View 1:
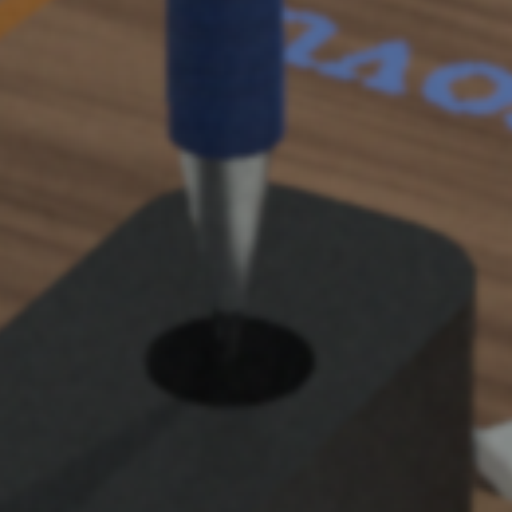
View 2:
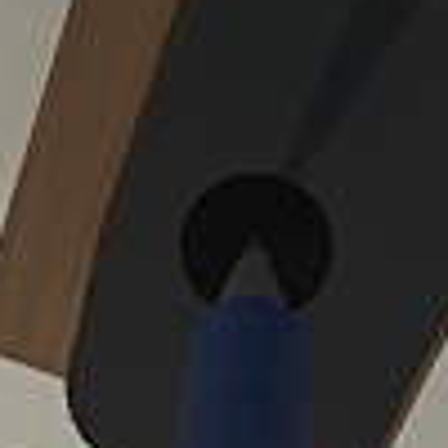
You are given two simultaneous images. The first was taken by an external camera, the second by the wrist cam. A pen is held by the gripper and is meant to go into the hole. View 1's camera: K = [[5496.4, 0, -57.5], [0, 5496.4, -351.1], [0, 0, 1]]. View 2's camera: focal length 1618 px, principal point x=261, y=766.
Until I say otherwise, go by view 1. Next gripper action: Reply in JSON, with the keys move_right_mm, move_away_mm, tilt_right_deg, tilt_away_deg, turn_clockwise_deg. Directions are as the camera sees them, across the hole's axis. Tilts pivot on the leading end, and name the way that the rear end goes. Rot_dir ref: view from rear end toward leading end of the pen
{"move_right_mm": 0.1, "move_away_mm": 1.3, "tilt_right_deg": 0, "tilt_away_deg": 0, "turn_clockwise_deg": 0}
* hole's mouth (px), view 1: x=229, y=360
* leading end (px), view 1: x=228, y=359
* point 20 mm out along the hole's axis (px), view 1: x=227, y=157
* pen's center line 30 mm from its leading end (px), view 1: x=225, y=50
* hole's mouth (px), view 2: x=256, y=249
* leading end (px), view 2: x=255, y=240
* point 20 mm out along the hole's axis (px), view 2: x=251, y=346
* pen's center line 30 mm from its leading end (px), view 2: x=247, y=395
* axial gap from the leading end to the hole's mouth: 1 mm
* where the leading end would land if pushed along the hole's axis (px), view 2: x=255, y=235
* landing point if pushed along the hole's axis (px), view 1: x=228, y=369
